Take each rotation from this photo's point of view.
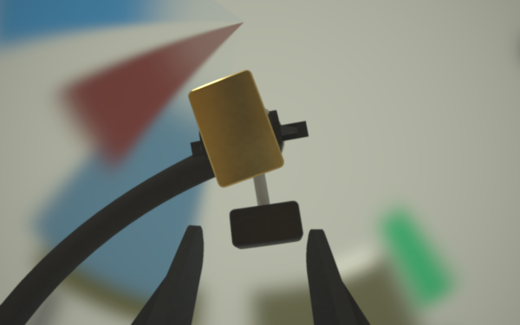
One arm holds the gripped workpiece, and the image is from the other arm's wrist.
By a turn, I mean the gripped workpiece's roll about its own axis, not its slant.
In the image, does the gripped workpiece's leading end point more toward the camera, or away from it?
toward

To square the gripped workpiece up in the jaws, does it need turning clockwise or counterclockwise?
clockwise

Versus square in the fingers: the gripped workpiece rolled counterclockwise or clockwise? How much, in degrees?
counterclockwise, 9°
